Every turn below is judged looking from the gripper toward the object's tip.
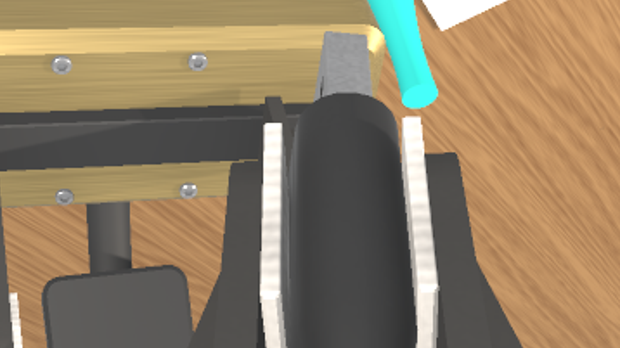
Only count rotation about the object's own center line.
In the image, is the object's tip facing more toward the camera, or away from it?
away
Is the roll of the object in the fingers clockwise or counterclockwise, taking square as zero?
clockwise
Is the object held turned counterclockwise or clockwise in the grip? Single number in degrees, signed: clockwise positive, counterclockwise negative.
+10
